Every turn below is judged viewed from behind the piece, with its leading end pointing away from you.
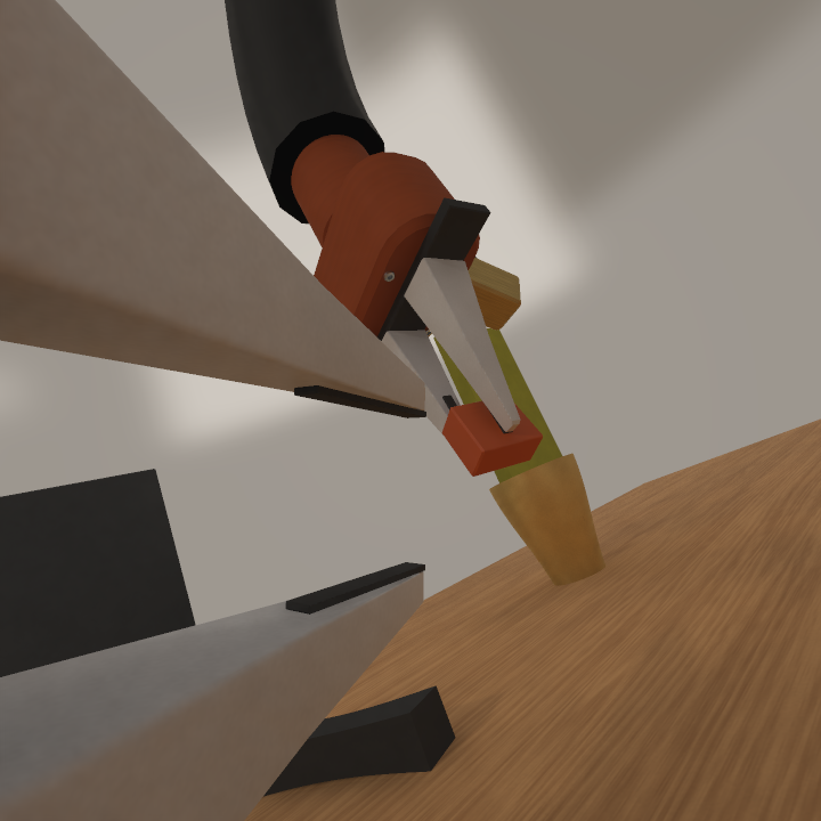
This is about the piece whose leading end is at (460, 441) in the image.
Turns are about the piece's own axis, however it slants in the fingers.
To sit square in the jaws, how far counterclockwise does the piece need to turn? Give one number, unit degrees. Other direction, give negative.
11
